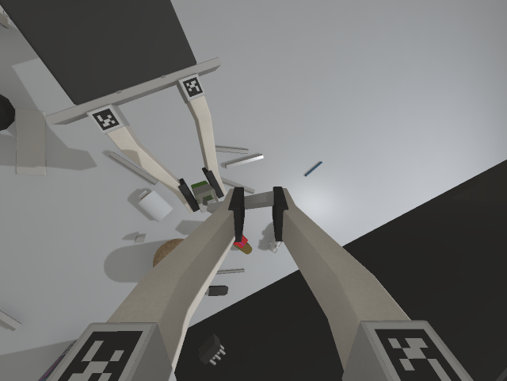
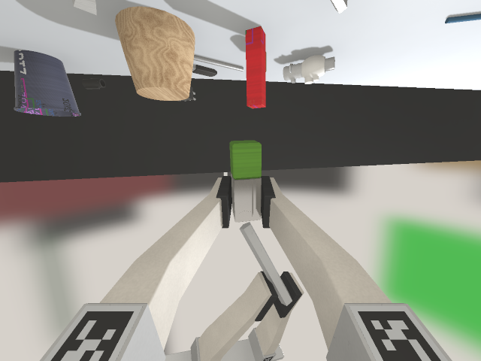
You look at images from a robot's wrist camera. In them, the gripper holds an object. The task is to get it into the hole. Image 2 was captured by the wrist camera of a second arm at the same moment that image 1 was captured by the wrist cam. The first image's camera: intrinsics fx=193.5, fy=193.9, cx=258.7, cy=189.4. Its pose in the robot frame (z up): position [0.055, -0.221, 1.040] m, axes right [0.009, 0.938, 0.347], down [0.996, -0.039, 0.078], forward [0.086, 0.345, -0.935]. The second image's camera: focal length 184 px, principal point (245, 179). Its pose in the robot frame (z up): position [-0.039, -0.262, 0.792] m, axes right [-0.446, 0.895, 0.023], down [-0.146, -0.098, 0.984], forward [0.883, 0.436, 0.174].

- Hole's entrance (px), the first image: (208, 201)
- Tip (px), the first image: (211, 208)
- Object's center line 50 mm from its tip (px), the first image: (244, 202)
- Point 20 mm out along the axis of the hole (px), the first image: (211, 206)
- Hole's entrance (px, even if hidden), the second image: (246, 214)
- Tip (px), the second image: (245, 225)
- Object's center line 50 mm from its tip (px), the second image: (272, 274)
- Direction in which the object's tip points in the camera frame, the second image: [-0.47, -0.87, -0.14]
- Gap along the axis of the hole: 12.0 mm
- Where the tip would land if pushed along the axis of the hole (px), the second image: (244, 212)
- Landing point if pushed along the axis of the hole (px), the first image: (209, 204)
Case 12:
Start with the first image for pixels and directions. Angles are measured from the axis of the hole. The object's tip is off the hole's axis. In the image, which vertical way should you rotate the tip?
Up
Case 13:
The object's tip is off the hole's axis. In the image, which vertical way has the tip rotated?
Down
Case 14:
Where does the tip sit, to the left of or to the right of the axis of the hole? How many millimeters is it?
Right, 0.7 mm
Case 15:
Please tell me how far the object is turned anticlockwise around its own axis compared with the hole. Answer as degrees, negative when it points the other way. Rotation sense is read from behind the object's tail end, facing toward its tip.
-14
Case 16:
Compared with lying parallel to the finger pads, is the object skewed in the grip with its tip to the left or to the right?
Left
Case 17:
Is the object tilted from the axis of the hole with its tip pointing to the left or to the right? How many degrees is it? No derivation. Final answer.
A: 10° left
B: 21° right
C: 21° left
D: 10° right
C
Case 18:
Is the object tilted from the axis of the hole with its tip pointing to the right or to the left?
Left
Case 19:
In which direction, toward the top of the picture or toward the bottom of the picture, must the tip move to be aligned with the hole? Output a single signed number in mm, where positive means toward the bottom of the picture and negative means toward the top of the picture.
-3.9
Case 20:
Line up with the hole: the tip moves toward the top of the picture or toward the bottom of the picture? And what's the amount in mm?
Up, 3.9 mm
